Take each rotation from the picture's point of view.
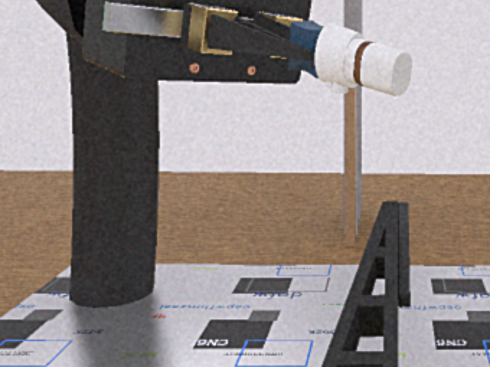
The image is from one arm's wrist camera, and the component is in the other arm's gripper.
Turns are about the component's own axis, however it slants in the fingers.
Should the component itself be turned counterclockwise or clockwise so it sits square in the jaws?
clockwise
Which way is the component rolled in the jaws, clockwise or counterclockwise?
counterclockwise
